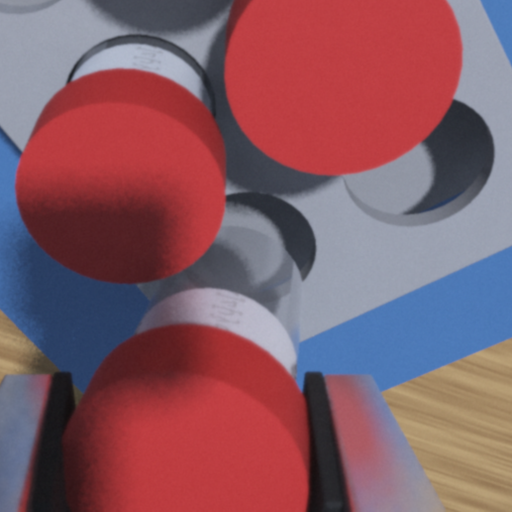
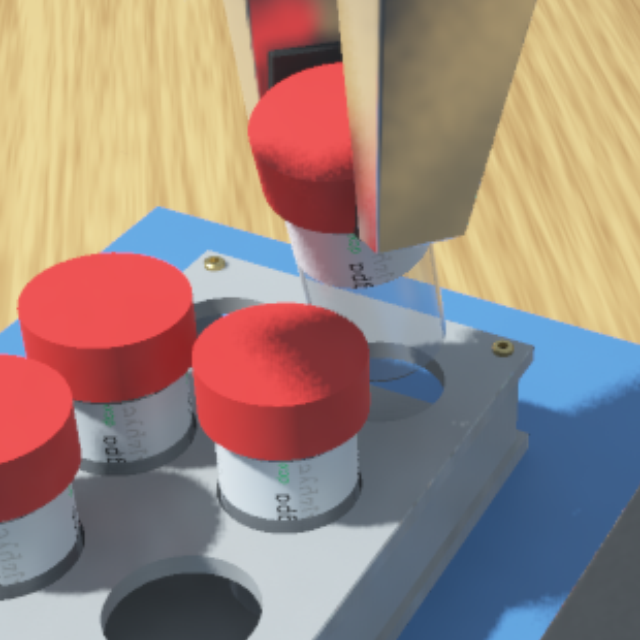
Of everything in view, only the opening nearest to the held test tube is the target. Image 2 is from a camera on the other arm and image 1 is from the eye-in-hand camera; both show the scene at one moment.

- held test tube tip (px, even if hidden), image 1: (233,289)
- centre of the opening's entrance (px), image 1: (247,251)
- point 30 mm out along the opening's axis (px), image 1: (249,346)
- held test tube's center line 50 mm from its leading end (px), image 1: (192,439)
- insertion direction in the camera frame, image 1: [0.04, -0.56, 0.83]
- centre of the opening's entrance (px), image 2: (379,380)
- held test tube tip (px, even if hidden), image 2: (382,336)
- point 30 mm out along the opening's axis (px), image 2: (377,266)
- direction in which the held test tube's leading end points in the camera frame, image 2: [0.03, 0.62, 0.78]
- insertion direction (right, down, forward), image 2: [-0.07, 0.78, 0.63]
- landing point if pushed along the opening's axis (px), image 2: (383,388)
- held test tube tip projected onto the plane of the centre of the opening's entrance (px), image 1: (232,248)

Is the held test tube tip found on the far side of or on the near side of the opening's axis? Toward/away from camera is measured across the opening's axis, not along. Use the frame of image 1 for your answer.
near side

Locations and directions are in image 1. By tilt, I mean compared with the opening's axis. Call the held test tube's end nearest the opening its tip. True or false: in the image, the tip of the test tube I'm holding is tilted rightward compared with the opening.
True

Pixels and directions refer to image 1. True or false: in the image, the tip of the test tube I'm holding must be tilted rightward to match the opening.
False

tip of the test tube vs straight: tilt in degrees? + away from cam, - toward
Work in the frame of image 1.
+13°

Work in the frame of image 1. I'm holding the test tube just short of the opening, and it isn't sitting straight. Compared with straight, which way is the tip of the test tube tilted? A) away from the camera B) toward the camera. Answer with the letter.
A

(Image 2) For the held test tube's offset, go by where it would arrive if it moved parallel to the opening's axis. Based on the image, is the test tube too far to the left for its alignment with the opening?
No

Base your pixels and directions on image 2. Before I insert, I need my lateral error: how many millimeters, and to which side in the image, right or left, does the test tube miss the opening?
1 mm, right

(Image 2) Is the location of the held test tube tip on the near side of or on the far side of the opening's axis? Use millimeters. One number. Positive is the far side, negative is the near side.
-3

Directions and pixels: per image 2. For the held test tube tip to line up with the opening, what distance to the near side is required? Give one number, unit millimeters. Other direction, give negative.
-3
